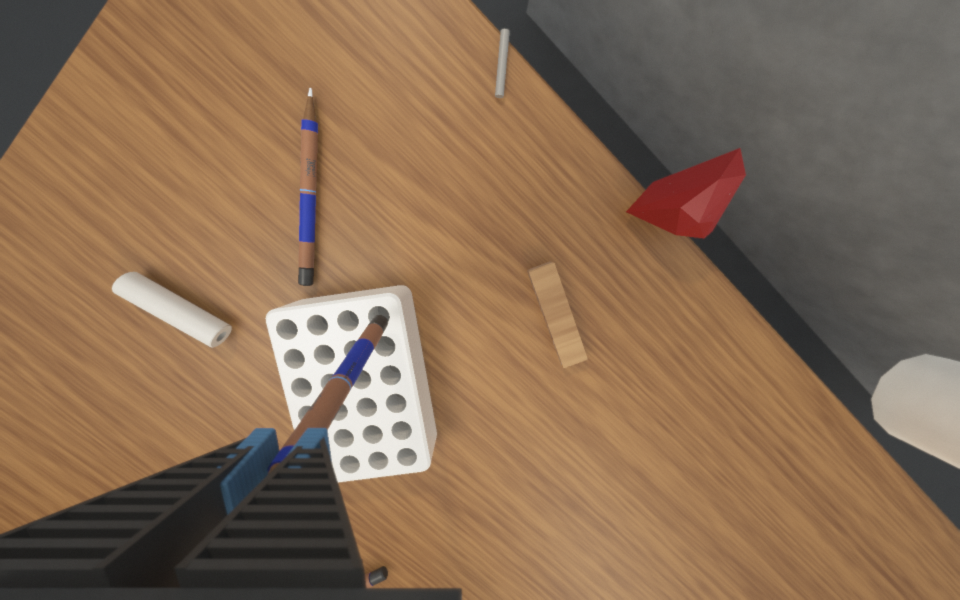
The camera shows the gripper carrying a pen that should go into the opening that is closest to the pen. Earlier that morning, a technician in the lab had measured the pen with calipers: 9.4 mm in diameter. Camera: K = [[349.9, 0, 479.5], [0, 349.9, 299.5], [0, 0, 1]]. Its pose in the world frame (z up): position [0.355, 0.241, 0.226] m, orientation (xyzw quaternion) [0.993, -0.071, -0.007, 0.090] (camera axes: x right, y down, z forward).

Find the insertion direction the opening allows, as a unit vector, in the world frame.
[0.00, 0.00, -1.00]

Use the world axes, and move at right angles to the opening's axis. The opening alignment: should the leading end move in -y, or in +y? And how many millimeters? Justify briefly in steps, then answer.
Move right ≈ -4.4 mm, along [0.99, -0.14, 0.00]
Move down in the image ≈ -0.1 mm, along [-0.14, -0.99, 0.00]
y: -4.4 × -0.14 + -0.1 × -0.99 = 0.7 mm
=> 0.7 mm +y

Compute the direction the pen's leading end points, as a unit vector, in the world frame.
[0.03, 0.19, -0.98]

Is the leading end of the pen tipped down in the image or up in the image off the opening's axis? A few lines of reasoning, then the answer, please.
Leading end at [380, 321]
50 mm back along its center line: [349, 370]
If it were straight, that would be at [347, 349]
The difference has a component of 21.7 px down in the image
At about 2.22 px/mm, that's 21.7 / 2.22 = 9.8 mm
Its rear end leans asin(9.8 / 50) = 11° that way, so its leading end points up in the image
=> Up

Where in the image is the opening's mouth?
[378, 316]

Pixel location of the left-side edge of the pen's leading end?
[373, 321]

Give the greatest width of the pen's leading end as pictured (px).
13

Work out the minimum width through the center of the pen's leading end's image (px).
11
